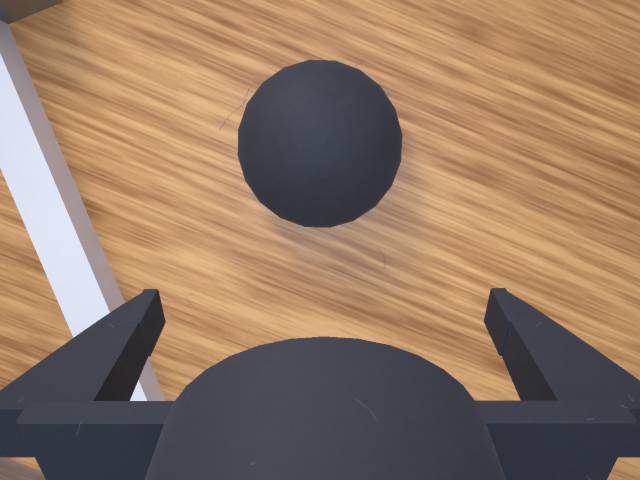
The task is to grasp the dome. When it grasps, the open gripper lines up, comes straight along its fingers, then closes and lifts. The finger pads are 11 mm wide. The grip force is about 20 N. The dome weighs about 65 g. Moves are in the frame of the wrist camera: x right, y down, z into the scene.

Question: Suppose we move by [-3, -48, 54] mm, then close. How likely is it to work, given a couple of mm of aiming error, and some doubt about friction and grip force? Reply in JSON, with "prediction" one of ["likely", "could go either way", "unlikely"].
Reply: {"prediction": "could go either way"}

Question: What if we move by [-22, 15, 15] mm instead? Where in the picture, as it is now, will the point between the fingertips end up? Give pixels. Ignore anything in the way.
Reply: [262, 341]

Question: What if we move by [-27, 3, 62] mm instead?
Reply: [263, 292]

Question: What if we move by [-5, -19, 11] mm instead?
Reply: [310, 244]

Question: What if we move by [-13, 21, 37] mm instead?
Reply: [291, 345]
